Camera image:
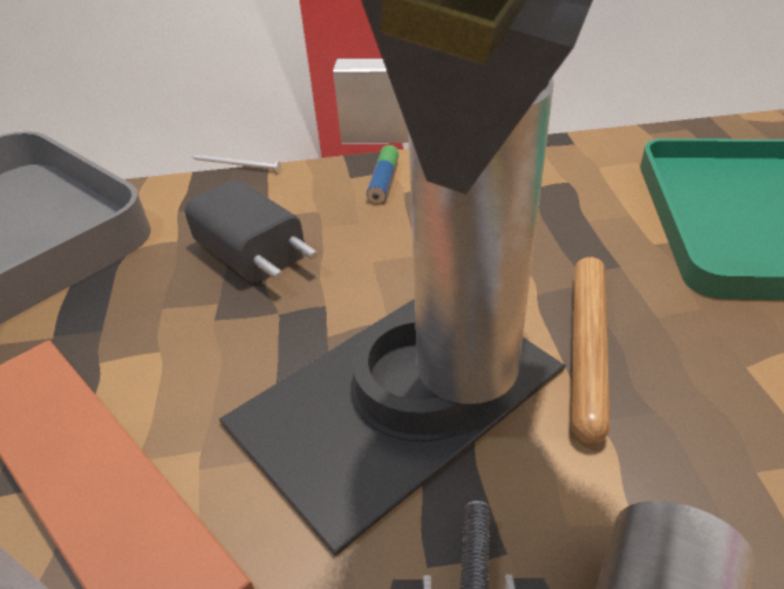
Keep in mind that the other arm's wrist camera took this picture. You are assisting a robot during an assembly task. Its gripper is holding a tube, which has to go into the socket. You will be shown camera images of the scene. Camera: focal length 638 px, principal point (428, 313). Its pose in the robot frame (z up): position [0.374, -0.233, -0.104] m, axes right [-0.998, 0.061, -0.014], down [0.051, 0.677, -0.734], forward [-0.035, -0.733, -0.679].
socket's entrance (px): (420, 358)
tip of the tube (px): (467, 363)
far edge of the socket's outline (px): (422, 321)
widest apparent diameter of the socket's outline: 106 px
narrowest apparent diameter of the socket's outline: 77 px
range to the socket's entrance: 22.8 cm
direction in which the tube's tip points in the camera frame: [0.01, 0.73, 0.68]
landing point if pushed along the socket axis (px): (467, 366)
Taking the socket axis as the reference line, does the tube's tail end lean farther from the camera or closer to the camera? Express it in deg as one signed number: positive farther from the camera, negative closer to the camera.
0
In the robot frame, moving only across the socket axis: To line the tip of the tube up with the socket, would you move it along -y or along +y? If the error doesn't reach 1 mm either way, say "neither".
-y
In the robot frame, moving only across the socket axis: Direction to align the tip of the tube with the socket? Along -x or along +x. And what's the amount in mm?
16.3 mm +x
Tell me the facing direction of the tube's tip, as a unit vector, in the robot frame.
[0.00, 0.00, -1.00]
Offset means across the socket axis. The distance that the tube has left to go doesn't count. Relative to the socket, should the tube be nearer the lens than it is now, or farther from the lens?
Farther
